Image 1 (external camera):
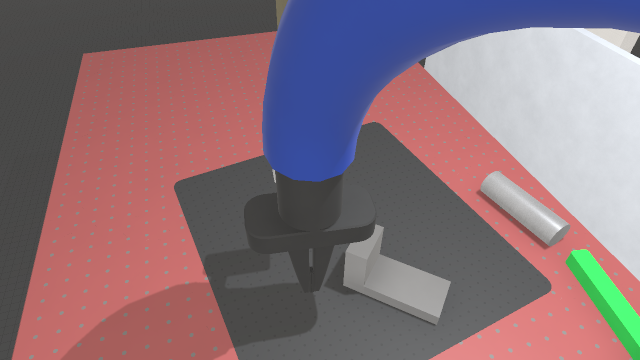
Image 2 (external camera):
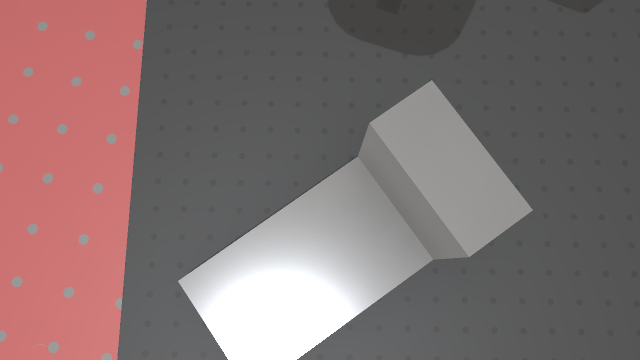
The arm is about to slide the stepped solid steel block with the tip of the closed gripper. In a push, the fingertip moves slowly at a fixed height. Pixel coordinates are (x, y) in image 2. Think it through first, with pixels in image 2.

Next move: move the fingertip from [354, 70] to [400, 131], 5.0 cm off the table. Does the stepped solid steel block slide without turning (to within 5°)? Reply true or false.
Center of mass: [370, 224]
Looking along the push, its line passes 2.7 cm left of the center of mass.
Pushing on the left turns it clockwise.
Answer: false
